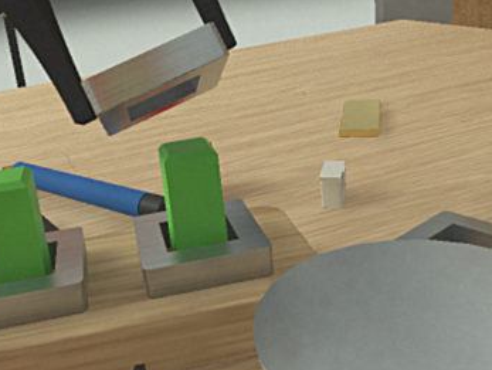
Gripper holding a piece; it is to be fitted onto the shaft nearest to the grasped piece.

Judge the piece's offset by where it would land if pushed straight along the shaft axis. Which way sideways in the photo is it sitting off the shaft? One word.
left
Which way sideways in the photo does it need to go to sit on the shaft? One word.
right
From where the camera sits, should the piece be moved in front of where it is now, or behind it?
behind
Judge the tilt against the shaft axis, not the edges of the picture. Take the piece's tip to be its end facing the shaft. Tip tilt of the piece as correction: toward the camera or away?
As correction, the tip should be tilted 24° away from the camera.
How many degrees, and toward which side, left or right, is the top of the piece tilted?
18 degrees, left
